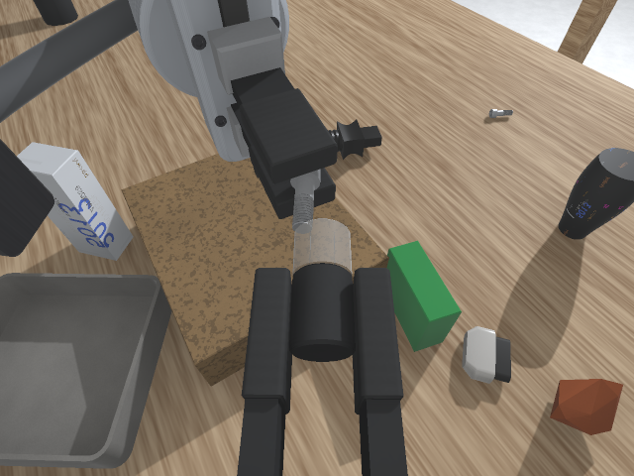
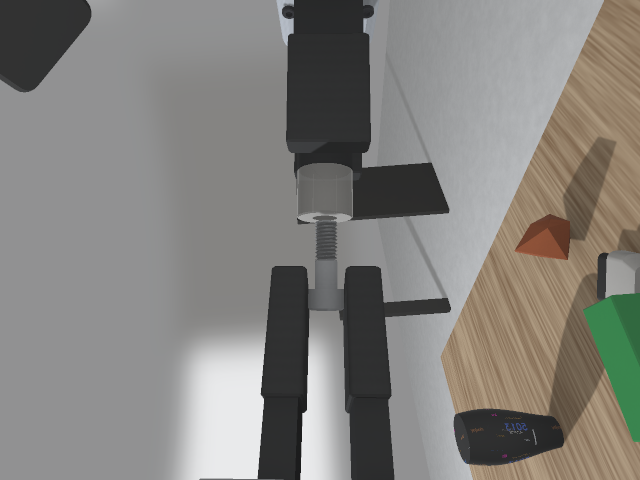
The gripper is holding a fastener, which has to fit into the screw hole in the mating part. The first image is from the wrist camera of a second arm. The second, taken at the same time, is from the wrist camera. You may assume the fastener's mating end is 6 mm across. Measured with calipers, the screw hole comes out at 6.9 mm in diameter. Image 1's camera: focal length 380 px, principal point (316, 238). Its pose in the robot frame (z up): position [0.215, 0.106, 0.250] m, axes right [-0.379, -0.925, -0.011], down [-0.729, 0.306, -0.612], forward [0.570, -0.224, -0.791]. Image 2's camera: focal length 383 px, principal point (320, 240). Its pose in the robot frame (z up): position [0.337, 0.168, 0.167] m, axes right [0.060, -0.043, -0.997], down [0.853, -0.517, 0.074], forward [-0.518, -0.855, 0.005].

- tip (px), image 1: (302, 228)
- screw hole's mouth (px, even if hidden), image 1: (322, 234)
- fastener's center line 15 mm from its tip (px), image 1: (304, 188)
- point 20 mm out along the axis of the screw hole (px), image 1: (322, 180)
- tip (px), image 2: (326, 221)
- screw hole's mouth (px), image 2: (324, 218)
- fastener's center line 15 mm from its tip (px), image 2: (326, 279)
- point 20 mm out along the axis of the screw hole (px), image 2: (324, 290)
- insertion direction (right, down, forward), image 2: [0.00, -0.99, 0.15]
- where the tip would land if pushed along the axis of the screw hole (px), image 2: (326, 213)
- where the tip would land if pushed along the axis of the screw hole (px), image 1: (302, 234)
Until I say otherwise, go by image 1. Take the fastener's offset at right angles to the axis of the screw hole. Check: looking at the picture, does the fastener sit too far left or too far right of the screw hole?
Too far left
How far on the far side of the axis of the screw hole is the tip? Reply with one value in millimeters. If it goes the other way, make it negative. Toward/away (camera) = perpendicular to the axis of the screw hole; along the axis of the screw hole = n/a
0.5
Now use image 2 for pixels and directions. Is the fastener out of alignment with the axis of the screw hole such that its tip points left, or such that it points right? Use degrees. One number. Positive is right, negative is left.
0
